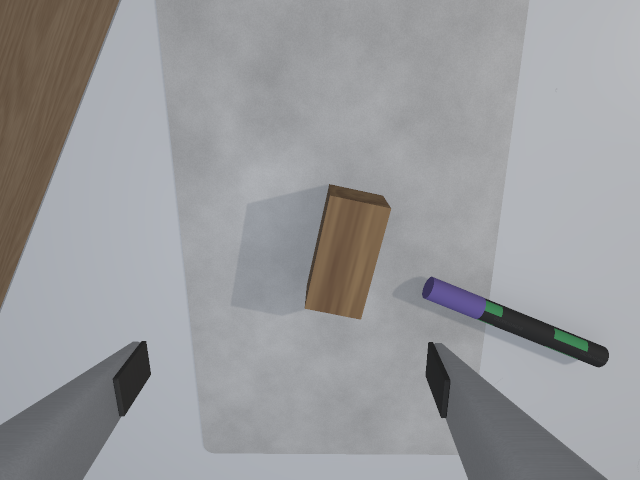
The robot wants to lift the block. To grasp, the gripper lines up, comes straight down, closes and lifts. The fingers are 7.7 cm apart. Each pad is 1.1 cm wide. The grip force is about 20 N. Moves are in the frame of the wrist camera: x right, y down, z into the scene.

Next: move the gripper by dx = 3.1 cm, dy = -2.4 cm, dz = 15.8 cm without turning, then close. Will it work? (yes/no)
yes
